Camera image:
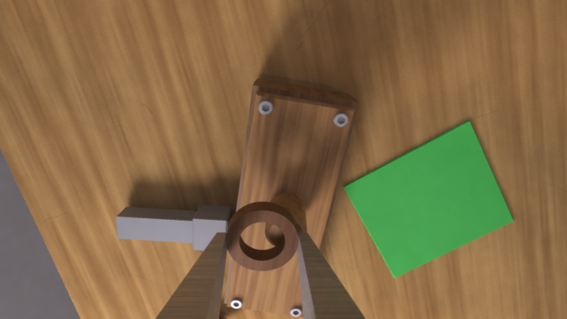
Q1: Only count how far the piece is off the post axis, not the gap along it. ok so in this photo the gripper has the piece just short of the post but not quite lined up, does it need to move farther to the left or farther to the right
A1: farther to the right

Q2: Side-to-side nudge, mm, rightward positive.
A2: 10.9 mm

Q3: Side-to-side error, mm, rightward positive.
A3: -10.9 mm

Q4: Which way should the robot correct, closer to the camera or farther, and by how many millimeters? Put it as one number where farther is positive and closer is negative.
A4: +1.4 mm

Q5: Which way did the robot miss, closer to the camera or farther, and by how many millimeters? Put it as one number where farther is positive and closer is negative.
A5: -1.4 mm

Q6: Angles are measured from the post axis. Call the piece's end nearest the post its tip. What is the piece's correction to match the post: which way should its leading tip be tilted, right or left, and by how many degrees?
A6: Right, 4 degrees

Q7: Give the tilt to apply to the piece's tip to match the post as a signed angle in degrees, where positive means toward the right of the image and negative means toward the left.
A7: +4°
